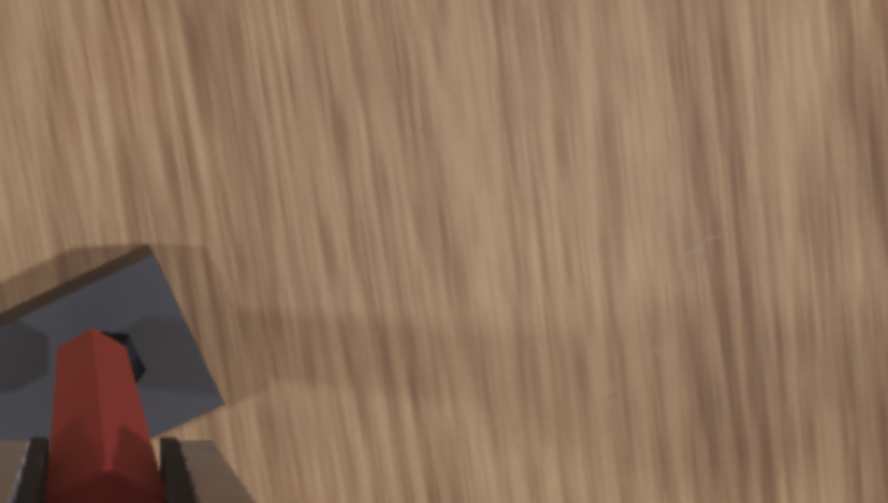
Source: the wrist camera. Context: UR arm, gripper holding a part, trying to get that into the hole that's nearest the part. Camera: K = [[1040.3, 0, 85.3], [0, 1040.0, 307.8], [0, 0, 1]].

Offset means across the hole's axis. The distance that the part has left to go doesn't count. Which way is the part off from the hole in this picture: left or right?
left
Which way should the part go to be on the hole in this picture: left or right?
right
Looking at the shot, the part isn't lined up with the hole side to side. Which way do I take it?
Right
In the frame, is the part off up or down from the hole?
up
